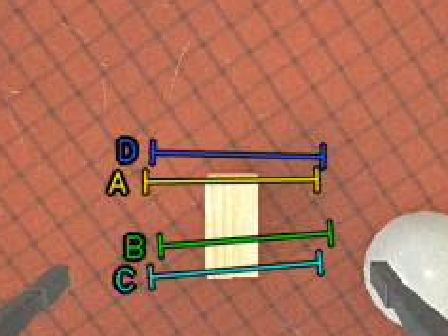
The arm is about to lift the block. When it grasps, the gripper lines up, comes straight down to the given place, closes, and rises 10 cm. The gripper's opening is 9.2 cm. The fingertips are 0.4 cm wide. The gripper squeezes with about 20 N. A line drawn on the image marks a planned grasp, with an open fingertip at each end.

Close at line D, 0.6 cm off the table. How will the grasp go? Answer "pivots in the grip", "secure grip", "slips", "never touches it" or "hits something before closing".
never touches it
